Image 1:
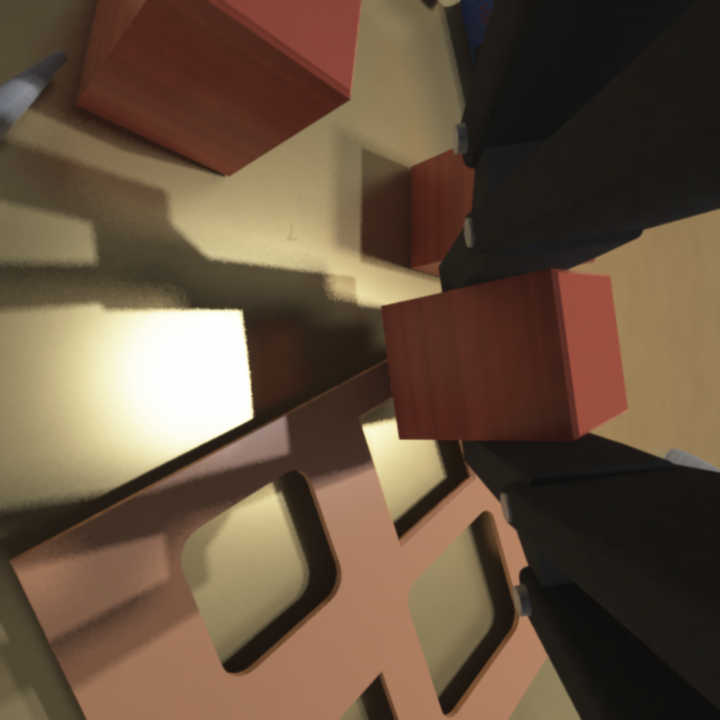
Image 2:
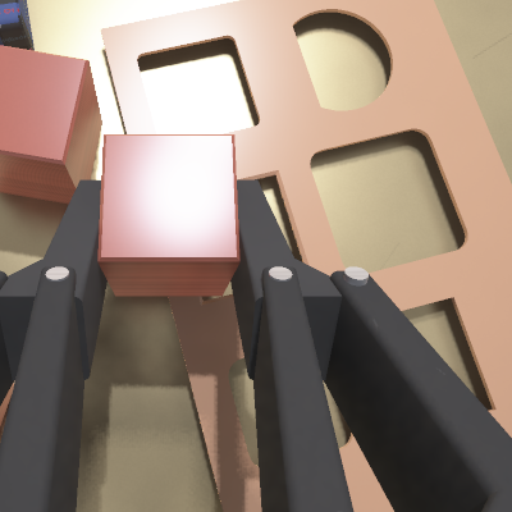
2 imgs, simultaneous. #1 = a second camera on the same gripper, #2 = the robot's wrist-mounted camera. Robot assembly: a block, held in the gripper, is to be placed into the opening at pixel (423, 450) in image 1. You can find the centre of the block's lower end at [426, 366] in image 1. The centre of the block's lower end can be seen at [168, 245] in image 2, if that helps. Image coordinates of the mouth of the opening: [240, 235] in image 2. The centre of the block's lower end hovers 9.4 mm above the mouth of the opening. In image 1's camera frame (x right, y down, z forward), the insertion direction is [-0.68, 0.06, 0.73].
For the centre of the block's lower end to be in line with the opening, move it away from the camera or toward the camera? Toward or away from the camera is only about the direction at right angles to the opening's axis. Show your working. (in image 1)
Image 1: leading end at [426, 366], opening at [423, 450]
Image 2: leading end at [168, 245], opening at [240, 235]
Let g be the gap along the axis, d the offset away from image 1's camera, and s the offset downward in image 1
s ≈ -24.2 mm
In image 1 it looks -0.9 mm out along the axis: 0.76 g + 0.64 d + 0.06 s = -0.9
In image 2 it looks -16.7 mm out along the axis: 0.27 g + 0.86 d + 0.44 s = -16.7
Solving: g = 9.0 mm, d = -9.9 mm
Final answer: Away
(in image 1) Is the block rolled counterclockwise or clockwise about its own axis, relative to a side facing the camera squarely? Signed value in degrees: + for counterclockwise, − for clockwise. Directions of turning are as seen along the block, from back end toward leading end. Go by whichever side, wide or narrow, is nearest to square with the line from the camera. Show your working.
Across its leading end, its midline runs from [418, 308] to [433, 423]
Square to the camera, that would run from [419, 308] to [432, 424]
So it's rolled about 2° counterclockwise
Final answer: +2
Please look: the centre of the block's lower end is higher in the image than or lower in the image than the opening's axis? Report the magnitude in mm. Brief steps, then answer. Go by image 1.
Leading end at [426, 366], opening at [423, 450]
Gap along the axis ≈ 9.4 mm
Pushed straight in, it lands at [400, 367]
Its miss has a component of 82.7 px up in the image
Scale that way ≈ 3.42 px/mm
Offset = 82.7 / 3.42 = 24.2 mm
Final answer: Higher, 24.2 mm
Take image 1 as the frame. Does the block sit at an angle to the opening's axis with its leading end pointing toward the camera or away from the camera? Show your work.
Leading end at [426, 366]
30 mm back along its center line: [528, 355]
If it were straight, that would be at [524, 359]
The difference has a component of 5.0 px away from the camera
At about 2.23 px/mm, that's 5.0 / 2.23 = 2.2 mm
Its back end leans asin(2.2 / 30) = 4° that way, so its leading end points toward the camera
Final answer: Toward
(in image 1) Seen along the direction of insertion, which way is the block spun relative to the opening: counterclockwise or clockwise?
It's spun clockwise.
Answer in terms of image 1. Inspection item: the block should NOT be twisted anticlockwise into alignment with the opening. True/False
False
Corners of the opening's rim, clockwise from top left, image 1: [362, 419], [443, 369], [473, 476], [401, 542]
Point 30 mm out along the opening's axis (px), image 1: [513, 458]
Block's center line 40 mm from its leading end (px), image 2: [168, 202]
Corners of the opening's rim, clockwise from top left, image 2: [175, 197], [276, 173], [308, 274], [203, 301]
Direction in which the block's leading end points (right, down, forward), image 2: [0.00, 0.31, 0.95]
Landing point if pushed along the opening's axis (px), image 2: [168, 251]
